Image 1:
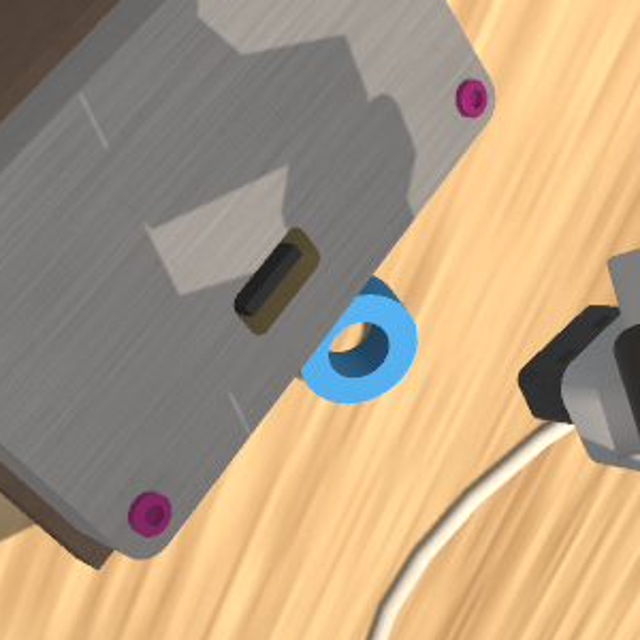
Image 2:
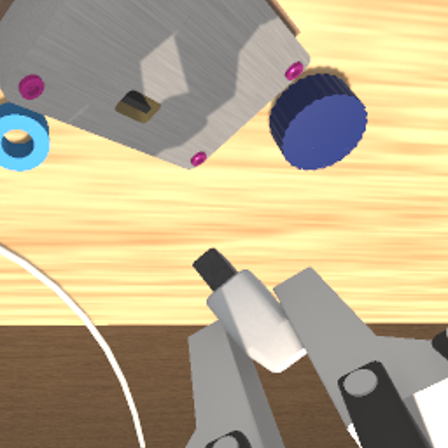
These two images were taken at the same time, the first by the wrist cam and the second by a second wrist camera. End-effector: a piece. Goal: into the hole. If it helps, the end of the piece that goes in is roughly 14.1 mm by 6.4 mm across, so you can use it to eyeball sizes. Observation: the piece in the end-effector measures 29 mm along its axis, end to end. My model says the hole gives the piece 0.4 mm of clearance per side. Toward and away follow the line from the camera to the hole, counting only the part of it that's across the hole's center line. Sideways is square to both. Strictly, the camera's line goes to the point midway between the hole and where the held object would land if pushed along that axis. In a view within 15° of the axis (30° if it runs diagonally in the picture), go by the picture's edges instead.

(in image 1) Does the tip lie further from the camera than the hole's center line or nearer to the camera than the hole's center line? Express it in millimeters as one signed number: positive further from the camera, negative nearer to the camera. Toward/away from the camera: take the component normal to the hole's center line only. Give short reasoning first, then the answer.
Image 1: tip at (564, 360), hole at (278, 281)
Image 2: tip at (209, 261), hole at (138, 107)
Let g be the gap along the axis, d the offset away from image 1's camera, and s the offset downward in image 1
s ≈ 3.1 mm
In image 1 it looks 31.4 mm out along the axis: 0.62 g + 0.78 d - 0.01 s = 31.4
In image 2 it looks -5.4 mm across the axis (right is positive): -0.62 d - 0.79 s = -5.4
Solving: g = 44.7 mm, d = 4.8 mm
So: 4.8
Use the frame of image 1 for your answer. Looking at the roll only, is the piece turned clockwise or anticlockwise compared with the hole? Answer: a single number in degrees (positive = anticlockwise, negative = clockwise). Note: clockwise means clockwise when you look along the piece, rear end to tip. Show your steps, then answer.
Across its tip, its midline runs from (553, 336) to (575, 385)
Matched to the hole, that would run from (549, 341) to (579, 380)
So it's rolled about 14° clockwise
So: -14
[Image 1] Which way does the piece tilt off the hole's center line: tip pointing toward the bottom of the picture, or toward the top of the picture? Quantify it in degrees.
4° down
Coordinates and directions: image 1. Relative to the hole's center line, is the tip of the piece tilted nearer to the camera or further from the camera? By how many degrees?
6° further
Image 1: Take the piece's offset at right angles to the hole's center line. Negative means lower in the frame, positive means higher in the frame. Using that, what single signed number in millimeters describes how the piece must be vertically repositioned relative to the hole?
+3.1 mm
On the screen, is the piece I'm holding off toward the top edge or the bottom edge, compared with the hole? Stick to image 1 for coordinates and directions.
bottom
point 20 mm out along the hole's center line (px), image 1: (381, 299)
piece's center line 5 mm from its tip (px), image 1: (599, 364)
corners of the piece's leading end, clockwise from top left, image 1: (511, 375), (592, 299), (613, 347), (535, 424)
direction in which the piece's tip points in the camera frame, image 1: [-0.60, -0.04, 0.80]
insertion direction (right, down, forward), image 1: [-0.67, -0.12, 0.73]
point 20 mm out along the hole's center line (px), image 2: (176, 166)
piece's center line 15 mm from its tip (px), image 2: (249, 310)
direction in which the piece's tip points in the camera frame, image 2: [-0.53, -0.76, 0.38]
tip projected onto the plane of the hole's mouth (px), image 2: (123, 124)
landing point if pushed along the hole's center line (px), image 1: (302, 309)
